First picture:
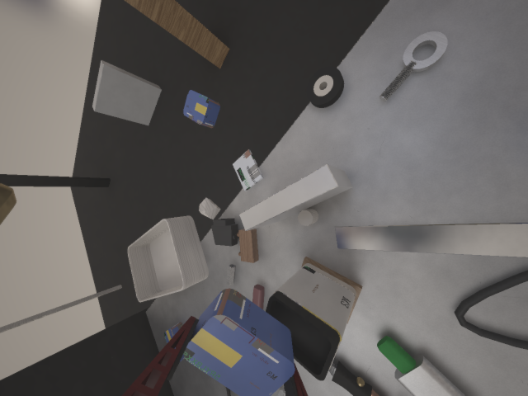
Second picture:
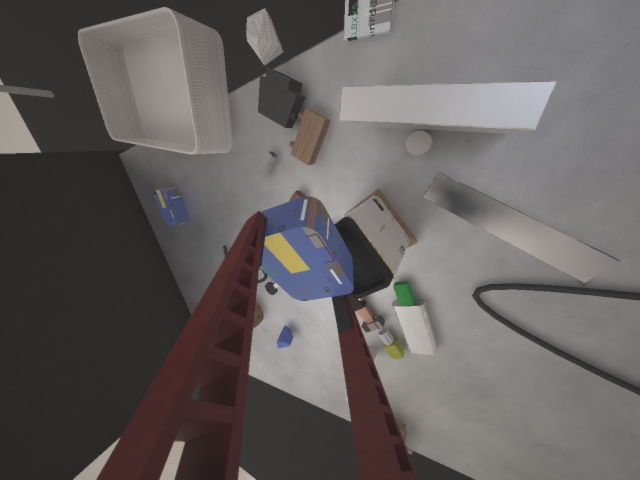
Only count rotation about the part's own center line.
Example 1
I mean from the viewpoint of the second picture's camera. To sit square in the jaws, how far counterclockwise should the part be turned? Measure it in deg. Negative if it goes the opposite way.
12
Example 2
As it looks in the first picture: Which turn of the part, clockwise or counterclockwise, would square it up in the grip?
Counterclockwise
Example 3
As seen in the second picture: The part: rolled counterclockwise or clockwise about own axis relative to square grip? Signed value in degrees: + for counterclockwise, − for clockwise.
-12
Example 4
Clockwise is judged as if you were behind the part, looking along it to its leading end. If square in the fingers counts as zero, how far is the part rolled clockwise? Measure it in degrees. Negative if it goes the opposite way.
12
